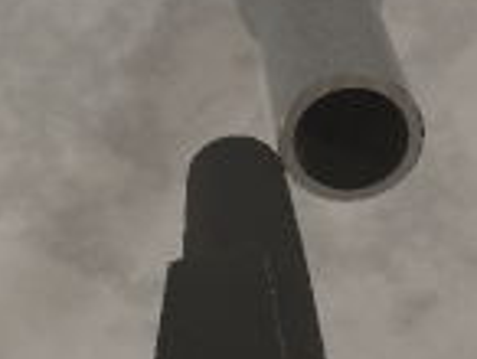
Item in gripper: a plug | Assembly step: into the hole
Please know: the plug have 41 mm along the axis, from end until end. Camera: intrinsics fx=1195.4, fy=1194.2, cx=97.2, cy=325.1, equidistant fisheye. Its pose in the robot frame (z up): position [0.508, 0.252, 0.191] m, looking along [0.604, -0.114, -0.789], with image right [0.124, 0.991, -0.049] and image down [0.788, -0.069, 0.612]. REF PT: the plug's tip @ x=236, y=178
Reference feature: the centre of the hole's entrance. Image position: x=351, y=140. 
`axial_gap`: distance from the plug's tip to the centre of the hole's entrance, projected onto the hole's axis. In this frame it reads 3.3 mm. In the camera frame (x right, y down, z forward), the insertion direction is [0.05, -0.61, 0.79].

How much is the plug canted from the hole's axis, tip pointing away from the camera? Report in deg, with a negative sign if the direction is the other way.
0.0

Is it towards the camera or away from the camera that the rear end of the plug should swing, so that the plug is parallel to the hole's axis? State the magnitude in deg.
0.0 deg

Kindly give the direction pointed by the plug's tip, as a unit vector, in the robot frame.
[0.00, 0.00, -1.00]

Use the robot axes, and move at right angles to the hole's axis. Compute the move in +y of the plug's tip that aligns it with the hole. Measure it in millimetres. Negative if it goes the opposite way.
15

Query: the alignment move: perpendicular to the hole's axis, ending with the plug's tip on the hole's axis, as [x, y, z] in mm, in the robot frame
[-2.4, 14.7, 0.0]

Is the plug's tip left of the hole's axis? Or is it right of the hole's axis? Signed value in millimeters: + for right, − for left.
-15

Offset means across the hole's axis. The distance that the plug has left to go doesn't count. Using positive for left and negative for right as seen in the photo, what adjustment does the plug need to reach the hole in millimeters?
-15 mm

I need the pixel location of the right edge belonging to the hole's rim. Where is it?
x=409, y=130

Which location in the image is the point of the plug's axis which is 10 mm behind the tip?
x=240, y=222

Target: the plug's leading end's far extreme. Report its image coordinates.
x=244, y=218

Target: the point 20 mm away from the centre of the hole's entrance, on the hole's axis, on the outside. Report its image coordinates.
x=374, y=227

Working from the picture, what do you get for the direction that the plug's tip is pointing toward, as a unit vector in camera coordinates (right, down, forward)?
[0.05, -0.61, 0.79]

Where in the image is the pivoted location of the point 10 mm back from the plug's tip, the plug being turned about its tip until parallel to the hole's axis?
x=240, y=222

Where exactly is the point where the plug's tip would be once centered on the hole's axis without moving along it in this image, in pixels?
x=354, y=153

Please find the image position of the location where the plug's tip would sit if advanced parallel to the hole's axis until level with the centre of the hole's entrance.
x=234, y=165

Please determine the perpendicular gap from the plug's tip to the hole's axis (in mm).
15 mm
